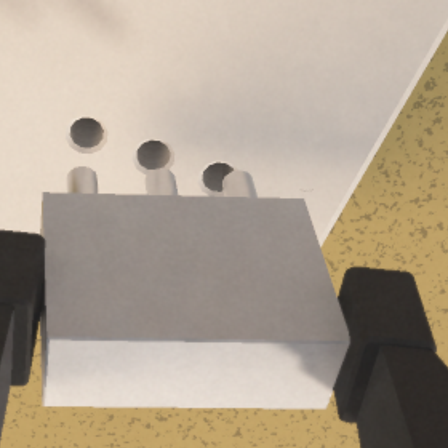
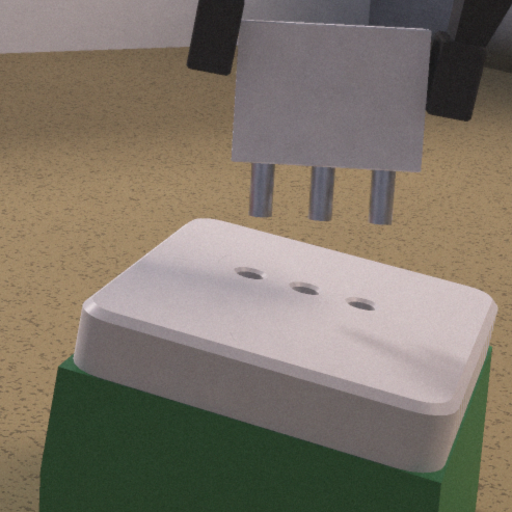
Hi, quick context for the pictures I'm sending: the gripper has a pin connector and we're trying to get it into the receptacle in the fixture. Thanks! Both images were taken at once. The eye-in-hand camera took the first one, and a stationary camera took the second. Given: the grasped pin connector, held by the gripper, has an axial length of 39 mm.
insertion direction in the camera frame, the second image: [-0.17, 0.95, 0.27]
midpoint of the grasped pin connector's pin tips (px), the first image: [160, 180]
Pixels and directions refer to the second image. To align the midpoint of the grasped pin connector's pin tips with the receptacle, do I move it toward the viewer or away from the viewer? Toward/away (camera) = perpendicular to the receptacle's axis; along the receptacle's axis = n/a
away
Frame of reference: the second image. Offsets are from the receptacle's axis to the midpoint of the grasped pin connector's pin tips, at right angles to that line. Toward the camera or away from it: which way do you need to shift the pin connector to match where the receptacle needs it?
Away
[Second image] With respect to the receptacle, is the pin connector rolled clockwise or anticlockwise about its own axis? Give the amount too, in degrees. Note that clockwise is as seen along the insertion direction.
14.5° anticlockwise
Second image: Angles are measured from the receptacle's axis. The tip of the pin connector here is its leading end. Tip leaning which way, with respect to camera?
Toward the camera.
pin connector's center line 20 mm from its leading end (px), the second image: [326, 120]
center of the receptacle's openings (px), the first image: [153, 157]
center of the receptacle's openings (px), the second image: [305, 288]
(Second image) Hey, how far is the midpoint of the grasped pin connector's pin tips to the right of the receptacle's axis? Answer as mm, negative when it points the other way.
0
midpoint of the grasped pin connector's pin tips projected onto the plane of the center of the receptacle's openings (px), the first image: [160, 131]
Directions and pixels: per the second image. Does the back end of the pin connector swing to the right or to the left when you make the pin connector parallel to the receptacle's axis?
right
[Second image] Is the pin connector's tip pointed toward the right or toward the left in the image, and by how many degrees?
Toward the right, 8.1°
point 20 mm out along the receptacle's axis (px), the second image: [325, 197]
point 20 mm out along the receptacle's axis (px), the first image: [151, 219]
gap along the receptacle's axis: 17 mm
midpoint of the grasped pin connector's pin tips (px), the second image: [319, 219]
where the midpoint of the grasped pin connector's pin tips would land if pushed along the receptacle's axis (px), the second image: [303, 295]
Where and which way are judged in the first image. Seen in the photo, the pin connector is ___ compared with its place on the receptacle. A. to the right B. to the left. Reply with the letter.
A
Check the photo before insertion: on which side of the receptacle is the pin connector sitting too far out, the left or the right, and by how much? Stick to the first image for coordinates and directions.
The right, 1 mm
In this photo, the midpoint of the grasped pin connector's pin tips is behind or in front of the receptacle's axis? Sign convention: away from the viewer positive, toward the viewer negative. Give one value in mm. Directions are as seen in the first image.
-5
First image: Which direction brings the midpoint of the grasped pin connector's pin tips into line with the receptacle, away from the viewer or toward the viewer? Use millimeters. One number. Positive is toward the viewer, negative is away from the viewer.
-5
